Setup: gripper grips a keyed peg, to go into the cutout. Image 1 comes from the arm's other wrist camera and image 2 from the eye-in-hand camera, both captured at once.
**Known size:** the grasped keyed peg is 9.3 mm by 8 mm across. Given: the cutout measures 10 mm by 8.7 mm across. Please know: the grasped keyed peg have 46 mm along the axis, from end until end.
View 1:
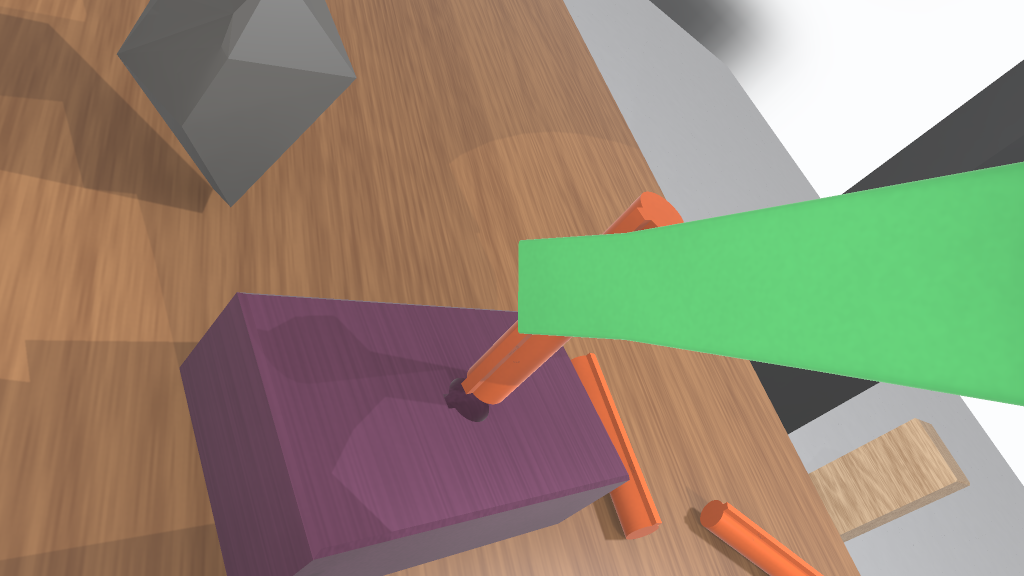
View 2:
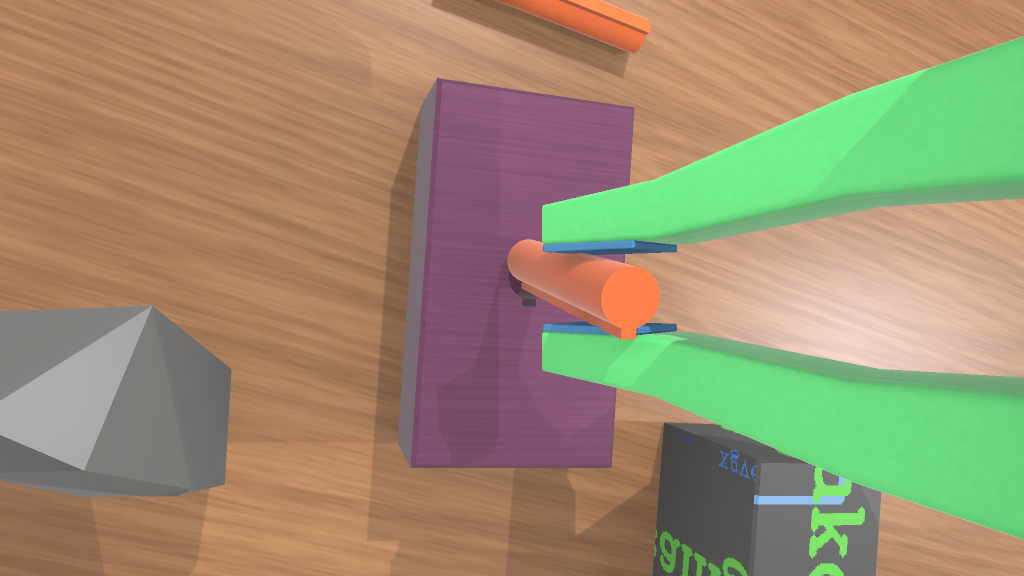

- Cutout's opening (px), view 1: (469, 399)
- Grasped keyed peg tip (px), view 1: (486, 383)
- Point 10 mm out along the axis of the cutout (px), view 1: (506, 369)
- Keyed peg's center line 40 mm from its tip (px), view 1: (634, 241)
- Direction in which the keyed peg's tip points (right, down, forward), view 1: [-0.54, 0.58, 0.61]
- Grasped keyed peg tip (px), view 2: (527, 260)
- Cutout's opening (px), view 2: (530, 277)
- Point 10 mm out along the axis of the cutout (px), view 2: (547, 276)
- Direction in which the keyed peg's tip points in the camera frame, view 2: [-0.26, -0.14, 0.96]
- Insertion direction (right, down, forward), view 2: [-0.27, 0.00, 0.96]
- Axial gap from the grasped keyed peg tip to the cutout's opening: 2 mm
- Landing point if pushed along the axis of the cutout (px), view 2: (524, 261)
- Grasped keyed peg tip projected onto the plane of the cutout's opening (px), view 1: (477, 391)

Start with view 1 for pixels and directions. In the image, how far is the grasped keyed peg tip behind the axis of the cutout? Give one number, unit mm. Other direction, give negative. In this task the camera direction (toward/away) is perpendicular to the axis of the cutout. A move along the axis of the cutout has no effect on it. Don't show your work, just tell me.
3

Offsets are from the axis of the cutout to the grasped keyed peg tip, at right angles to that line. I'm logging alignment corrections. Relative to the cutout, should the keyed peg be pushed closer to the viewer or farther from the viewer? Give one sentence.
It should be pushed closer to the viewer.

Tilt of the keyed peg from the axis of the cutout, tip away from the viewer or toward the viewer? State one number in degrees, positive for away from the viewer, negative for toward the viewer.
7

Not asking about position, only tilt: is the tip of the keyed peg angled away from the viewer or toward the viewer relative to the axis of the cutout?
Away

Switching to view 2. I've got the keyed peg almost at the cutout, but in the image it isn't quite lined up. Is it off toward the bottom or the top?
top

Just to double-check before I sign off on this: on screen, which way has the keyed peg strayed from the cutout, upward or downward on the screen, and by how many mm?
Upward, 3 mm
